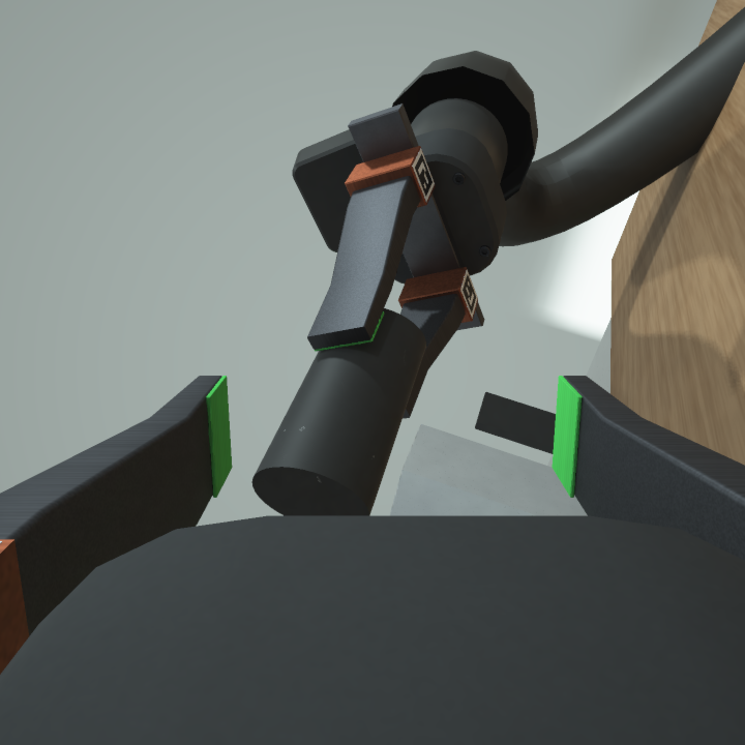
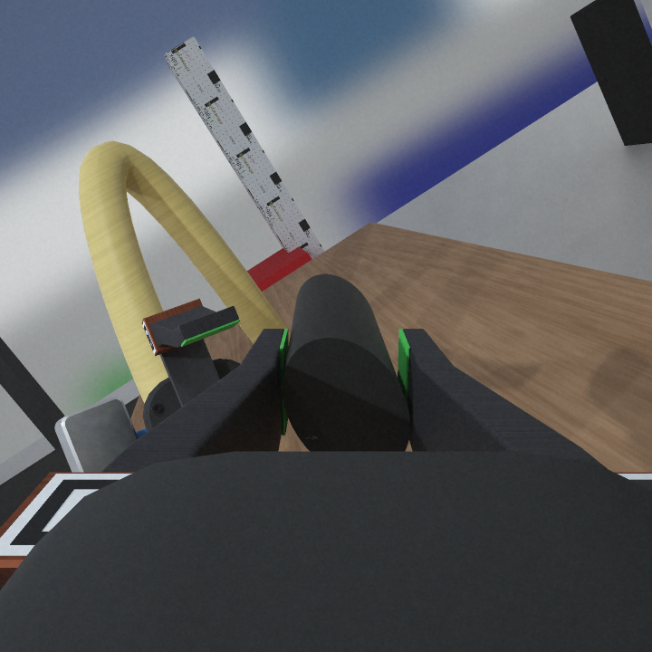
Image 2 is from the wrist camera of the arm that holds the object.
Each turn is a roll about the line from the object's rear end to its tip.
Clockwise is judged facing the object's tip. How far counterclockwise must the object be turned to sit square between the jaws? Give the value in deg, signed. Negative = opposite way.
30.9
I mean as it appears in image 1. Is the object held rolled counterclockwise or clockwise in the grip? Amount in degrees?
30.9° clockwise
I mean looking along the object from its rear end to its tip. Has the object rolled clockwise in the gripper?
no
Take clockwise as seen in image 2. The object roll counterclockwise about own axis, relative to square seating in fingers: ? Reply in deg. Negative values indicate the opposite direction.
30.9
